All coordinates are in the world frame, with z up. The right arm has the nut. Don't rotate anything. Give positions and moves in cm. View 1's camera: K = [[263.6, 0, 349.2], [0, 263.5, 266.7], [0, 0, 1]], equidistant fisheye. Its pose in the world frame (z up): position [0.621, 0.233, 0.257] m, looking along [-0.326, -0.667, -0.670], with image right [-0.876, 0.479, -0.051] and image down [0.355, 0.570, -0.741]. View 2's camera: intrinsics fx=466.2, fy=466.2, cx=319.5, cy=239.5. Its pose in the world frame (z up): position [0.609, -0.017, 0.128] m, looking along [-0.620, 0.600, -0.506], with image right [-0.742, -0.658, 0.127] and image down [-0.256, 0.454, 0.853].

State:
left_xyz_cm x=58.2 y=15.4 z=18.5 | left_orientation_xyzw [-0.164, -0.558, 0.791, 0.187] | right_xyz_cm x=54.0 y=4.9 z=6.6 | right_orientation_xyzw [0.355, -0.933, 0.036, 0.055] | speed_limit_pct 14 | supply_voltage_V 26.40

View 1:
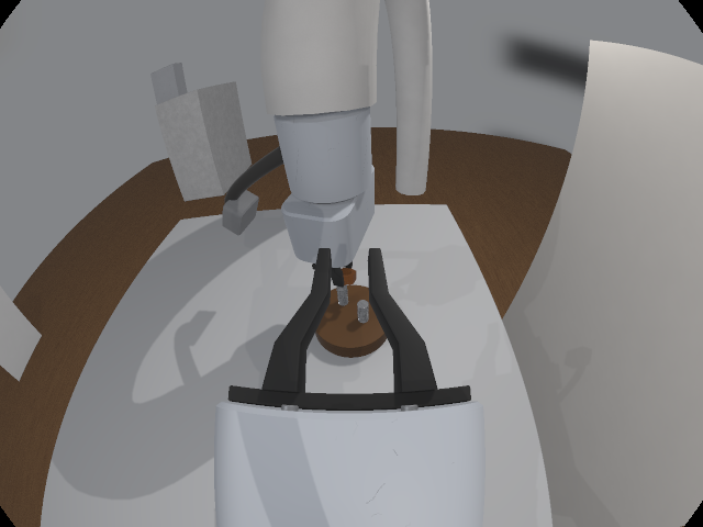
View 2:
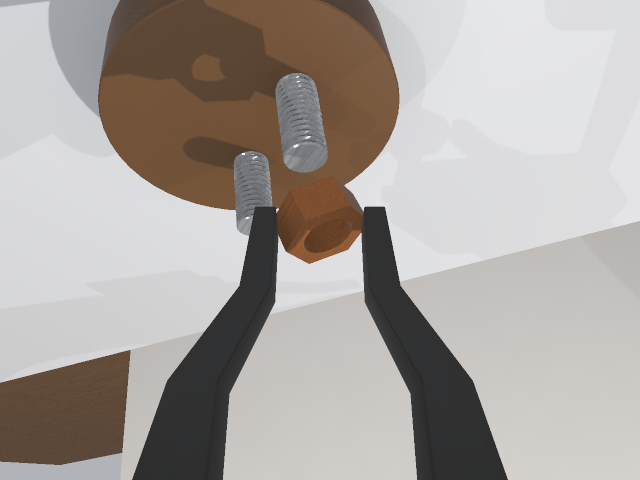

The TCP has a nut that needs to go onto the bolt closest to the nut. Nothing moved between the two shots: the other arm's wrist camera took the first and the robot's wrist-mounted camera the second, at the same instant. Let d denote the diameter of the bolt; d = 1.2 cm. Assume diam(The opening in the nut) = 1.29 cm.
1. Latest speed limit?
14%
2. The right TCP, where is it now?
x=54.0 y=4.9 z=6.6
